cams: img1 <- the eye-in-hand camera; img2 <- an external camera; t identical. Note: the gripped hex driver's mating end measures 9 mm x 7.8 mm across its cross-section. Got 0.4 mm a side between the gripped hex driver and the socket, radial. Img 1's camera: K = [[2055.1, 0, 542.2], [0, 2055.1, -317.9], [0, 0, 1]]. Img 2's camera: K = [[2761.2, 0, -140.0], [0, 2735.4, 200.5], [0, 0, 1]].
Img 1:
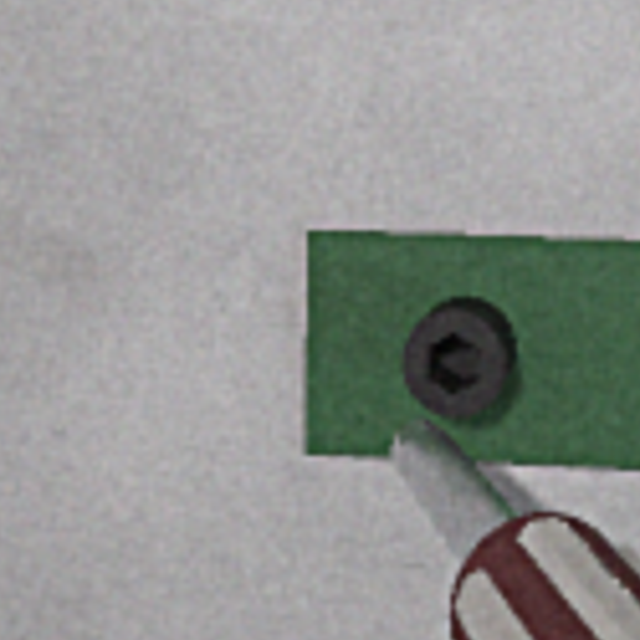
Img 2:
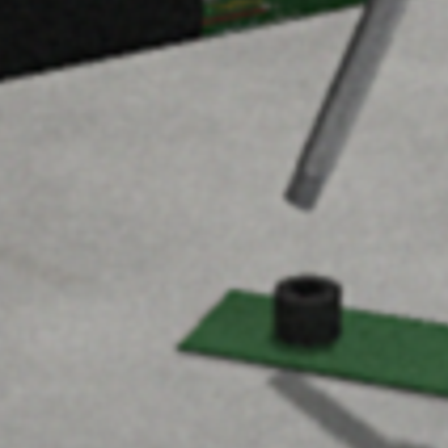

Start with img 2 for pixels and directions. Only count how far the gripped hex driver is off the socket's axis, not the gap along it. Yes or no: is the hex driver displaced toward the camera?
Yes
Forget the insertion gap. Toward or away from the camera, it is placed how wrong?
Too much toward the camera
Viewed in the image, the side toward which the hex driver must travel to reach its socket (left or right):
Right
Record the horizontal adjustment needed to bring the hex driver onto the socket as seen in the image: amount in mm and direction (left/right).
2 mm right
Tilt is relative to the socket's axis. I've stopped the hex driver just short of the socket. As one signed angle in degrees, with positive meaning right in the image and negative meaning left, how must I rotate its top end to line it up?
-20°
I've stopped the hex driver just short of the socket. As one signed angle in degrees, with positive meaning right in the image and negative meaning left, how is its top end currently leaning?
20°
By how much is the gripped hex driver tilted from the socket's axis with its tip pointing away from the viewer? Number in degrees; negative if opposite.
4
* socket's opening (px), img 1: [453, 364]
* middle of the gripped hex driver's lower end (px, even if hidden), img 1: [418, 447]
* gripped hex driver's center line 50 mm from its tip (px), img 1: [483, 532]
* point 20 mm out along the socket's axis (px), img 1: [428, 394]
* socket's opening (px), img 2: [308, 288]
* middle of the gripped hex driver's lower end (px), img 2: [299, 202]
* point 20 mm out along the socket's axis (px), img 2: [308, 214]
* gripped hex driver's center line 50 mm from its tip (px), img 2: [377, 25]
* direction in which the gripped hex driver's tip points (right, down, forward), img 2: [-0.29, 0.83, 0.48]
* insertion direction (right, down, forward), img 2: [0.05, 0.92, 0.39]
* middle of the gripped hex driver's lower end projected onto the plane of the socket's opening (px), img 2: [298, 298]
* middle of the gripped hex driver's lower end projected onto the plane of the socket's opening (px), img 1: [451, 403]
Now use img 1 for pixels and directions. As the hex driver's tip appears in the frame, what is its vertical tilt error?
Tip tilted down
